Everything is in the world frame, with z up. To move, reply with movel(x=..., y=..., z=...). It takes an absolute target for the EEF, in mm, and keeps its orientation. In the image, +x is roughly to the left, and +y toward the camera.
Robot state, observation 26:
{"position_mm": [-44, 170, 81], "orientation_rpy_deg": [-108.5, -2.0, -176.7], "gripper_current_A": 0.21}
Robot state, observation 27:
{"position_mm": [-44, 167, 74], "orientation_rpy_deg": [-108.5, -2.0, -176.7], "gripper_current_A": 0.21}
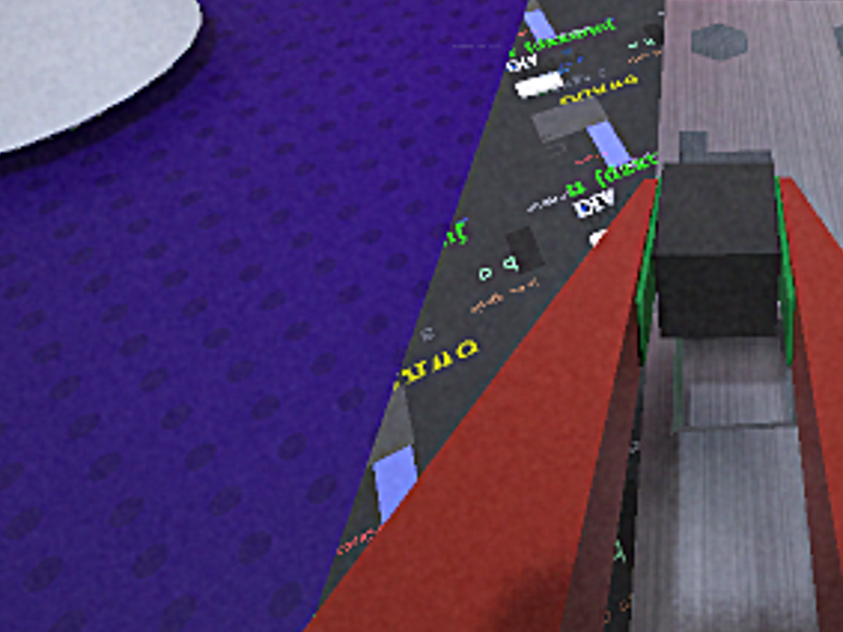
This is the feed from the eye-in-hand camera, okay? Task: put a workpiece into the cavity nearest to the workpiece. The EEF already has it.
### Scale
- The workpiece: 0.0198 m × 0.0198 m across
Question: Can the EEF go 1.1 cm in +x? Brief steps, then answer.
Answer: Now at [-44, 167, 74]
Move by [11, 0, 0]
x: -44 + 11 = -33
y: 167 + 0 = 167
z: 74 + 0 = 74
Final answer: movel(x=-33, y=167, z=74)

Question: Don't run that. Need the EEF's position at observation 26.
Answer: [-44, 170, 81]

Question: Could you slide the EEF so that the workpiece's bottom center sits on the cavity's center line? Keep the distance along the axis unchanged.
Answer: movel(x=-48, y=168, z=74)
